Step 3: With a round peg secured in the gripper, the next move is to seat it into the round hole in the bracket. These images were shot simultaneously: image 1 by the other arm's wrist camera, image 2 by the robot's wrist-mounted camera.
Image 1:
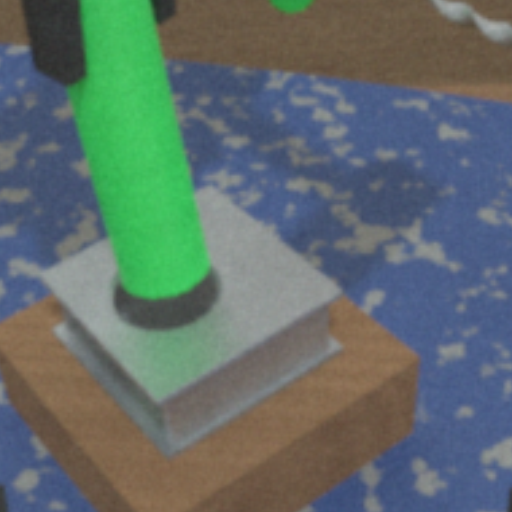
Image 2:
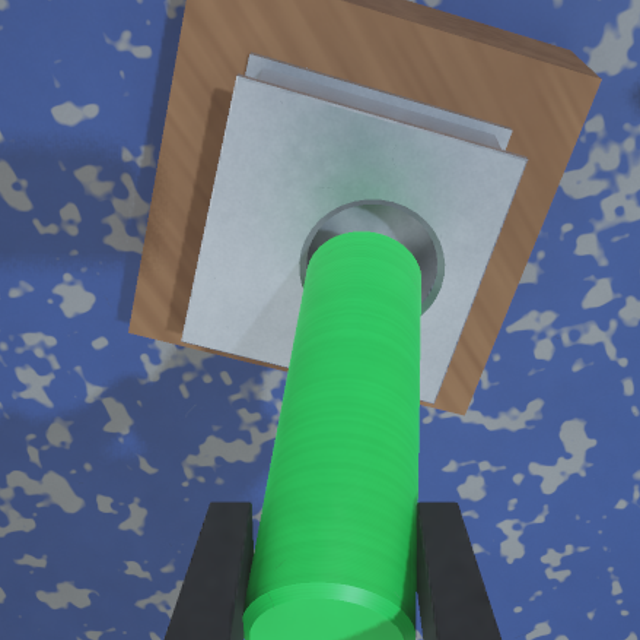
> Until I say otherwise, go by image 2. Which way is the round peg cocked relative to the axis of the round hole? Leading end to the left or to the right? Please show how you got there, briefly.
Leading end at (364, 276)
50 mm back along its center line: (346, 448)
If it were straight, that would be at (363, 402)
The difference has a component of 17.4 px to the left
At about 6.02 px/mm, that's 17.4 / 6.02 = 2.9 mm
Its back end leans asin(2.9 / 50) = 3° that way, so its leading end points to the right
=> Right

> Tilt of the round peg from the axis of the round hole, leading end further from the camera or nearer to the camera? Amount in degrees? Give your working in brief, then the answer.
If it were straight, the round peg would be seen about 24° from end-on
It's seen about 35° from end-on
Its back end leans 35 - 24 = 11° further from the camera, so its leading end points nearer to the camera
=> Nearer, 11 degrees
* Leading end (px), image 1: (166, 275)
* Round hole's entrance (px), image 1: (164, 289)
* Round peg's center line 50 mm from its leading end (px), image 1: (123, 108)
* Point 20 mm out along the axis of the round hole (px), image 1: (155, 234)
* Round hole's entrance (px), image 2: (371, 269)
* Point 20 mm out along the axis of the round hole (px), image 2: (372, 310)
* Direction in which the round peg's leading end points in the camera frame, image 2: [0.06, -0.65, 0.76]
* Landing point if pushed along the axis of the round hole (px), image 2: (364, 268)
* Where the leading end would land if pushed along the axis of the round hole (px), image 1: (168, 286)

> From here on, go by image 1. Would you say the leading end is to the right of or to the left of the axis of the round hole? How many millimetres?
Right, 1.3 mm

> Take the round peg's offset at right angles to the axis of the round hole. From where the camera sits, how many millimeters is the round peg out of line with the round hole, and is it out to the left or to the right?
1.3 mm, to the right
